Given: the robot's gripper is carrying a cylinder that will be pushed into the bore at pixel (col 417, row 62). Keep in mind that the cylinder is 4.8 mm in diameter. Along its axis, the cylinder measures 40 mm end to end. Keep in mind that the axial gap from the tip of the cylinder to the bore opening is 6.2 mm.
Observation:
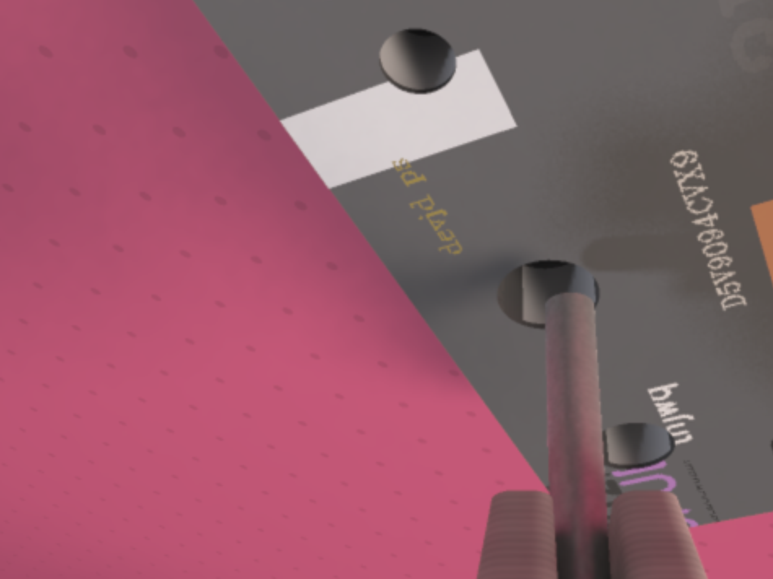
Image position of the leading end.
[569, 306]

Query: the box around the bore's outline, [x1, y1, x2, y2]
[379, 28, 456, 94]

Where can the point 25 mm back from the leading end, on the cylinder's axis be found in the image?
[580, 561]

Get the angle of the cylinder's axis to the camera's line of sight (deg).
57°

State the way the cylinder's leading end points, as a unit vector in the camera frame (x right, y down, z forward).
[0.01, -0.80, 0.60]

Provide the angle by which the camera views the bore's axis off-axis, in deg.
33°

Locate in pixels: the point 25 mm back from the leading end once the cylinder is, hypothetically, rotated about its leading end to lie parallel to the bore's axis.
[585, 543]

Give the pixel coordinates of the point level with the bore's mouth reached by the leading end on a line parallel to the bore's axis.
[566, 261]

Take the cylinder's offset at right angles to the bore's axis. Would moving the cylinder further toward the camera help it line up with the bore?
Yes

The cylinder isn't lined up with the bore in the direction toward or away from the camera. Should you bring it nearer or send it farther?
Nearer

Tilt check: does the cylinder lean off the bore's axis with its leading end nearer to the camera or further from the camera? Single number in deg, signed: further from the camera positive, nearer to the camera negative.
-8

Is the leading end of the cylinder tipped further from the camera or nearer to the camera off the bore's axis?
Nearer
